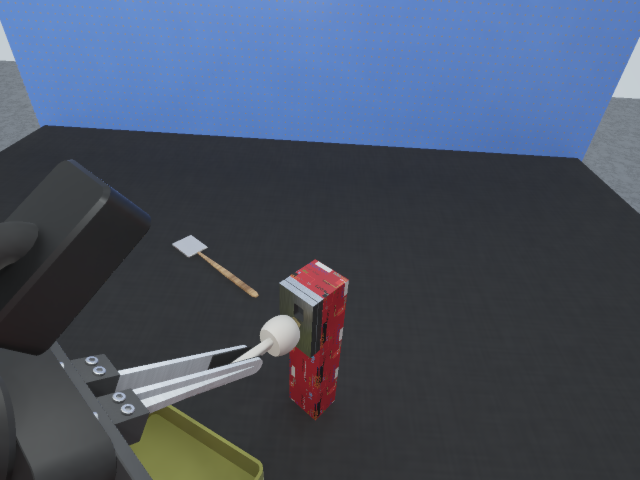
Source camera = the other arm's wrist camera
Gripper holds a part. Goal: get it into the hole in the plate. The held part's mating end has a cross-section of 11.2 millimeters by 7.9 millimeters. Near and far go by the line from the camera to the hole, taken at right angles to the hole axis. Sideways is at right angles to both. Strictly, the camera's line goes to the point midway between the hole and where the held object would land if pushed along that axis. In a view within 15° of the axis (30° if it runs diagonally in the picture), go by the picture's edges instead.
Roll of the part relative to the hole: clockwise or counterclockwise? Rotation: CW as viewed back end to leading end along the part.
clockwise

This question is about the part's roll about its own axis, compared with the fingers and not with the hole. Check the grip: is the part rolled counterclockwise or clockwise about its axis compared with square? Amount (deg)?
Unclear from this view: somewhere between 32.0° clockwise and 3.0° clockwise. A closer look or another angle would help.

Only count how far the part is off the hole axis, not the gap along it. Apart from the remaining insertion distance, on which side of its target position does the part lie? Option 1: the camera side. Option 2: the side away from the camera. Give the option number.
2

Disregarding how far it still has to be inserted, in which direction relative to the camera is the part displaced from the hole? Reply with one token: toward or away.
away

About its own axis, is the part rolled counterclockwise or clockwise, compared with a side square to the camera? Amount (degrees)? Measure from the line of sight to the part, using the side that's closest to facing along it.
Hard to tell from this view: probably between 8.0° clockwise and 21.0° counterclockwise. I'd look again from closer, or from another side.

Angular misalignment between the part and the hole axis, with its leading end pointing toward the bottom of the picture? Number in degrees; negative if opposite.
0.7
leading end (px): (295, 324)
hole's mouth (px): (298, 312)
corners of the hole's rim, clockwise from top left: (293, 302), (303, 309), (303, 322), (293, 315)
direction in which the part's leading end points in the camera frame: [0.68, -0.40, 0.62]
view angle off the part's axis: 61.2°
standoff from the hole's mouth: 3.7 mm
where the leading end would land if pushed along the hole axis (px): (299, 321)
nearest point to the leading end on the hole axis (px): (294, 315)
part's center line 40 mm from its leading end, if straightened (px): (251, 357)
